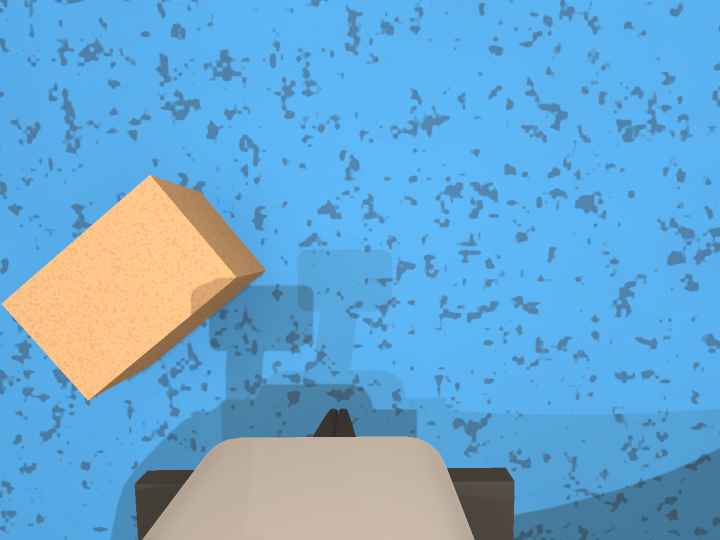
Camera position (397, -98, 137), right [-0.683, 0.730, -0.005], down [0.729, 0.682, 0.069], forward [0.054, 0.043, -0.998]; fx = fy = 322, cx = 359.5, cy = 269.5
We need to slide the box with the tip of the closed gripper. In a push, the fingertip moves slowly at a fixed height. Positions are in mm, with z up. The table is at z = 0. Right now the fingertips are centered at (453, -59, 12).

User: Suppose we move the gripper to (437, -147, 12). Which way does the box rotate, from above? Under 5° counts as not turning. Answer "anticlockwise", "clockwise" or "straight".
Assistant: anticlockwise

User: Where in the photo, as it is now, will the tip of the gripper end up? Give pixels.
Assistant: (199, 236)

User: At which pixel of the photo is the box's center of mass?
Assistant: (150, 284)

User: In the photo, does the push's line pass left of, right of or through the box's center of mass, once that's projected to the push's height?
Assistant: Right of it

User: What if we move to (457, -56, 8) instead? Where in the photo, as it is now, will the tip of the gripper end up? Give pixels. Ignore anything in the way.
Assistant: (337, 423)

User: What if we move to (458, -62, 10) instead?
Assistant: (325, 417)
